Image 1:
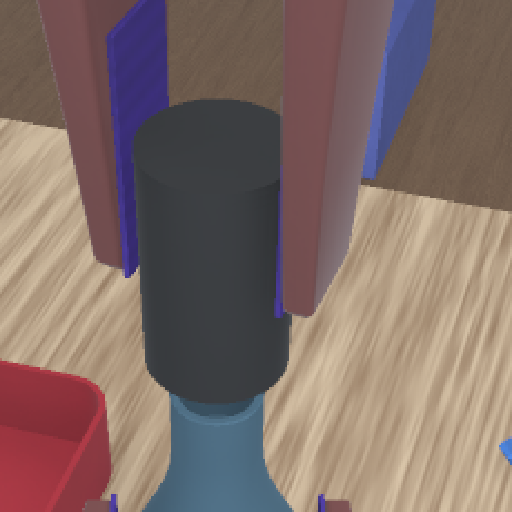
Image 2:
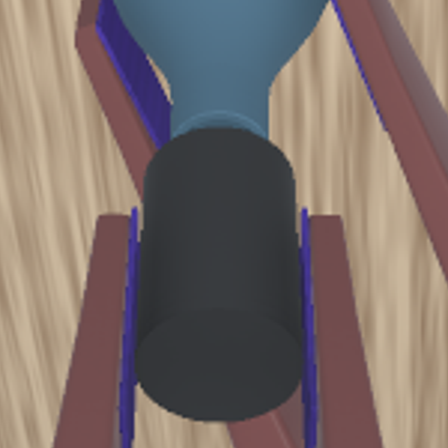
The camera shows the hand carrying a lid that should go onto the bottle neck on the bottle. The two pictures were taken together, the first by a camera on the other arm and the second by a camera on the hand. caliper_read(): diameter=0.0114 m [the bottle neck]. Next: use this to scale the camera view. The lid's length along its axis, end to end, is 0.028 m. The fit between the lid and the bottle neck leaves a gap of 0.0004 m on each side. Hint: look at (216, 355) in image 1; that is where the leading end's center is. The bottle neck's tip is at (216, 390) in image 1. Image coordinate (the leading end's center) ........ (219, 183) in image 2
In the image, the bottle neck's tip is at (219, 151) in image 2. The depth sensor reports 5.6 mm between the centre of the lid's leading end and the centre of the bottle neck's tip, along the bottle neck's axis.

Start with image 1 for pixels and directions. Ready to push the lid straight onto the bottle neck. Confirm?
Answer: Yes. It's lined up and straight, so guide it straight on.
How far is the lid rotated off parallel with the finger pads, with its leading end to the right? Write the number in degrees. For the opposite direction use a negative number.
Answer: 0
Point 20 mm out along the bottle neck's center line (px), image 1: (216, 254)
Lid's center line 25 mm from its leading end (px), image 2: (219, 347)
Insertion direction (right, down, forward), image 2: [0.01, -0.70, 0.72]
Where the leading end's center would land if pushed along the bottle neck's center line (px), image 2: (219, 151)
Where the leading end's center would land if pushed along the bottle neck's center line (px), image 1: (217, 390)
